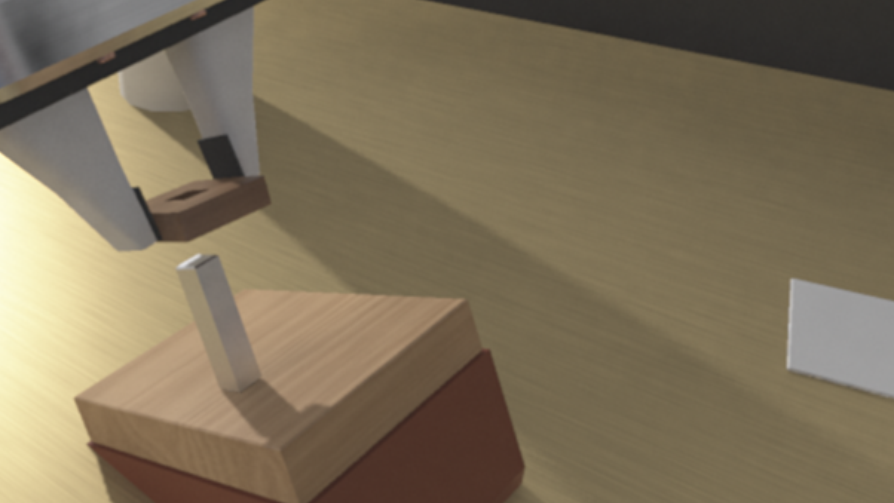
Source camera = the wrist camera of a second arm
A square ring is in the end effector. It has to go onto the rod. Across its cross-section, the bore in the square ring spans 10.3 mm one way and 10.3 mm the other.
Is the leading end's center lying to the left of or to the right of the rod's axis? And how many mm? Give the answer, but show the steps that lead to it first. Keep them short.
Leading end at (195, 223), rod at (196, 260)
Gap along the axis ≈ 11.8 mm
Pushed straight on, it lands at (208, 259)
Its miss has a component of 11.6 px to the right
Scale that way ≈ 3.33 px/mm
Offset = 11.6 / 3.33 = 3.5 mm
Answer: 3.5 mm right
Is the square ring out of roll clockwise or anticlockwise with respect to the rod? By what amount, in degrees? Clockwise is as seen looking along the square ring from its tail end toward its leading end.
1° anticlockwise
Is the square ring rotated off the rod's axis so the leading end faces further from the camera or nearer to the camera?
nearer
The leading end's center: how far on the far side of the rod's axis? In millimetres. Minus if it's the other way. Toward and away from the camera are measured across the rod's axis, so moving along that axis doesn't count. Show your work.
Leading end at (195, 223), rod at (196, 260)
Gap along the axis ≈ 11.8 mm
Pushed straight on, it lands at (208, 259)
Its miss has a component of 3.4 px nearer to the camera
Scale that way ≈ 0.86 px/mm
Offset = 3.4 / 0.86 = 4.0 mm
Answer: -4.0
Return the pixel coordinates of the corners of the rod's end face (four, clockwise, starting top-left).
(177, 266), (197, 254), (214, 254), (194, 266)
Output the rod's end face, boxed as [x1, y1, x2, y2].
[177, 254, 214, 266]
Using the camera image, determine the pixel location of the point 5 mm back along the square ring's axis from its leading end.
(190, 207)
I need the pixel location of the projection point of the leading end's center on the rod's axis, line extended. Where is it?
(183, 224)
